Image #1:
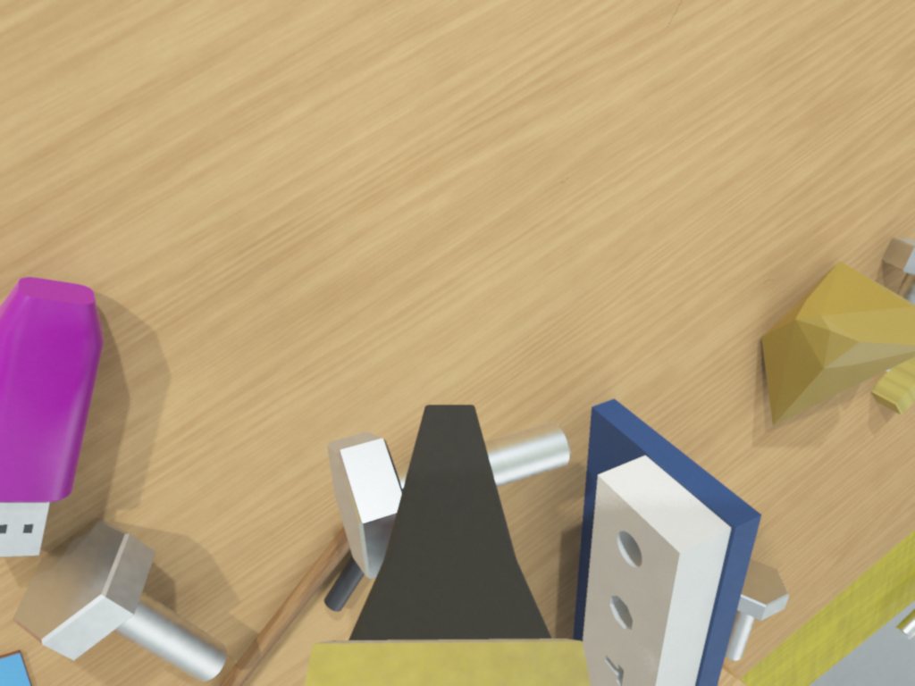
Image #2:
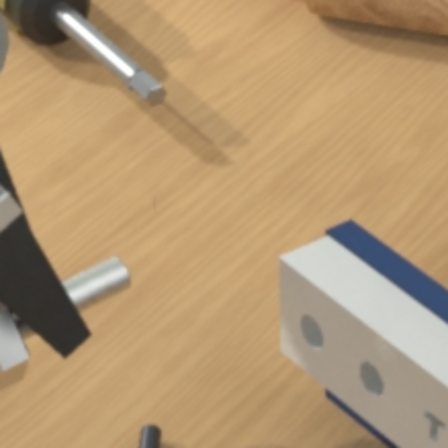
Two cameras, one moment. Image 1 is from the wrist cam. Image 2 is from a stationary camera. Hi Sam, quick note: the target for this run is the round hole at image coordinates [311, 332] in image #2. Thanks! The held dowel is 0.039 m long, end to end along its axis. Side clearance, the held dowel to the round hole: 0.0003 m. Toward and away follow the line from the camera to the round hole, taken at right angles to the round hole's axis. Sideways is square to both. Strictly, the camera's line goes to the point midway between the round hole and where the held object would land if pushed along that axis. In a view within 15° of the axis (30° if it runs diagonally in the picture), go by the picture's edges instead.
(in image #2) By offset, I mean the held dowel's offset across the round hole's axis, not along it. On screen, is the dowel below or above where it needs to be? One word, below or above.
above
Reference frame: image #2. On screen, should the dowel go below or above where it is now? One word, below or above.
below
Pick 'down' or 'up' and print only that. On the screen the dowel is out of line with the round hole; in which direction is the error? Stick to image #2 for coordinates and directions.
up
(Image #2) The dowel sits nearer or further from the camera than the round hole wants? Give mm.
Further, 28.5 mm.
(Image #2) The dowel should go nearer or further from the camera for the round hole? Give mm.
Nearer, 28.5 mm.
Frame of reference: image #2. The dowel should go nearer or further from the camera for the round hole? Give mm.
Nearer, 28.5 mm.
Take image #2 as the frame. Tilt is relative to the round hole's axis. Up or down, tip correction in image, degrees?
Down 3°
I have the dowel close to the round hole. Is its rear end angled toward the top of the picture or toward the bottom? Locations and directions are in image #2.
Bottom
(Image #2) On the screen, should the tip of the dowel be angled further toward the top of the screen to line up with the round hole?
No
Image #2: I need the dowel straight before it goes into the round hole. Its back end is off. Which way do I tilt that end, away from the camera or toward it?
Toward the camera.
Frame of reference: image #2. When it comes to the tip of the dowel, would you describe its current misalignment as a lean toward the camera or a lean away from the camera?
Toward
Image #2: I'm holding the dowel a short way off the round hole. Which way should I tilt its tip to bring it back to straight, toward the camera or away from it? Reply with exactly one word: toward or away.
away
